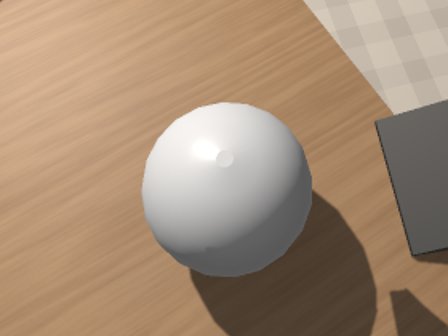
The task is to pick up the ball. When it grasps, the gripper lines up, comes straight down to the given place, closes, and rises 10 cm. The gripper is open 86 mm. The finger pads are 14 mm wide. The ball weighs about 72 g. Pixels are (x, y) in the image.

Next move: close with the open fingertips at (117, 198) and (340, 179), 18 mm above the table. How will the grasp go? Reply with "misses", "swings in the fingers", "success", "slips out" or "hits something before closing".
success
